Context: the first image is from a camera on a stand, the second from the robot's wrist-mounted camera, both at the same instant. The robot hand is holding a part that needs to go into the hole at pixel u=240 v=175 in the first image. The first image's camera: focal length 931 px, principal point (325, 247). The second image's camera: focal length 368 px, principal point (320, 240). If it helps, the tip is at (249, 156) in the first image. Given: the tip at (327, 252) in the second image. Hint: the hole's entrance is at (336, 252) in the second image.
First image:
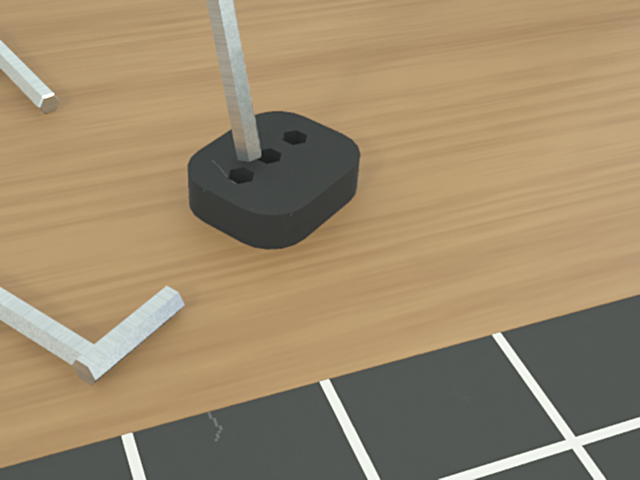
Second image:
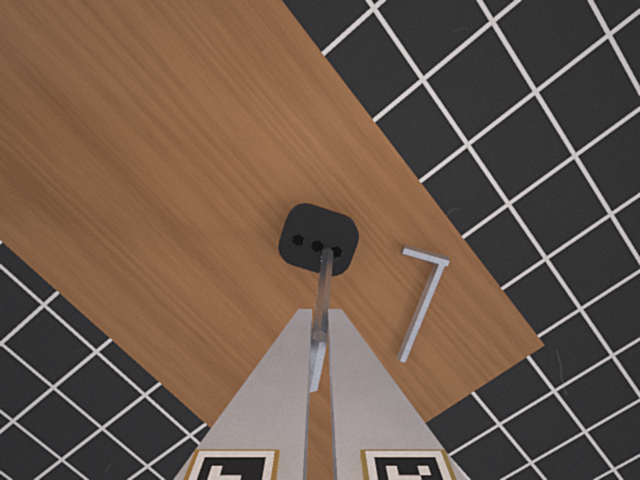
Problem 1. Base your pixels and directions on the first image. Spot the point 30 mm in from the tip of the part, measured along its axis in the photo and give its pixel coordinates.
(227, 40)
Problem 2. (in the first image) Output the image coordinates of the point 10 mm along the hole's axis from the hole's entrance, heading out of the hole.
(241, 141)
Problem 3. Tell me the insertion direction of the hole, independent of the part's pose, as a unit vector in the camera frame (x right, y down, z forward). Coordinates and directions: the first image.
[-0.06, 0.75, 0.65]
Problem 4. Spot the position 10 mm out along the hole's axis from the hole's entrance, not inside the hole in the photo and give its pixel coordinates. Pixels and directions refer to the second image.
(336, 257)
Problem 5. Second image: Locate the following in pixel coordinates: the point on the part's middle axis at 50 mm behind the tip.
(321, 313)
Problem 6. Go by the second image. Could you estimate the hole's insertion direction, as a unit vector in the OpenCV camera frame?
[0.00, -0.27, 0.96]
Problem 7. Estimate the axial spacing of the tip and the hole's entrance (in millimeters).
2.6 mm
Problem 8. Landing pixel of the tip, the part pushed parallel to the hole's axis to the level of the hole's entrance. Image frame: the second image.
(327, 251)
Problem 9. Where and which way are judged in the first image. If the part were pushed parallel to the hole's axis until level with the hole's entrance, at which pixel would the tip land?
(249, 165)
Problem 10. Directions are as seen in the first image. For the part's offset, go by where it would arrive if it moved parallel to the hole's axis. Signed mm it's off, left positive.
-2.1 mm
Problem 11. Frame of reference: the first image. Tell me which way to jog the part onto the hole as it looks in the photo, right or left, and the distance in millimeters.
Left, 2.1 millimeters
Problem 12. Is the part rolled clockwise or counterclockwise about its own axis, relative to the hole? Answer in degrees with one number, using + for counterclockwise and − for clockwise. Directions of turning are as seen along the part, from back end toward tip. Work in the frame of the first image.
10
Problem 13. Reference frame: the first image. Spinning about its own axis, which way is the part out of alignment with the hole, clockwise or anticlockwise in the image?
It's out anticlockwise.
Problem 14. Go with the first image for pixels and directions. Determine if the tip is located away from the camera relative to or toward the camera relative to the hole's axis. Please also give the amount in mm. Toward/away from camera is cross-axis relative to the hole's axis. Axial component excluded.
away, 4.2 mm
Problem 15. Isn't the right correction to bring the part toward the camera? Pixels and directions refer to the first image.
Yes
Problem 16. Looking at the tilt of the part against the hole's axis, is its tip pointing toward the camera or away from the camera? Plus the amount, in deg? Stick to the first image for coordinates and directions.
toward, 8°
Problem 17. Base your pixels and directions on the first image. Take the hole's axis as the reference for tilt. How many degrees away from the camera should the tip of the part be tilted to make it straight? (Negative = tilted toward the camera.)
8°
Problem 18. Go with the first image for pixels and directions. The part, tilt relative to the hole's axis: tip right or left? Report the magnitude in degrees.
right, 10°
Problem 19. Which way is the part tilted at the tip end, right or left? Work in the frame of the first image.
Right
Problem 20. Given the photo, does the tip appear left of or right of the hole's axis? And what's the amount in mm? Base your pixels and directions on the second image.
left, 4.6 mm
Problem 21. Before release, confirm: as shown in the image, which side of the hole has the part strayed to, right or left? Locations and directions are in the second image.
Left
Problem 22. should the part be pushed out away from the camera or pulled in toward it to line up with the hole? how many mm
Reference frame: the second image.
pushed out away from the camera, 0.9 mm
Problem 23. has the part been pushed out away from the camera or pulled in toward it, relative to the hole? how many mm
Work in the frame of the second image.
pulled in toward the camera, 0.9 mm
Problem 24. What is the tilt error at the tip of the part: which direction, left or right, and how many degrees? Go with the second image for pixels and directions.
Right, 5°
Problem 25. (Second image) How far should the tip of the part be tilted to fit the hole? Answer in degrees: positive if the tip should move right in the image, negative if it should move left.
-5°
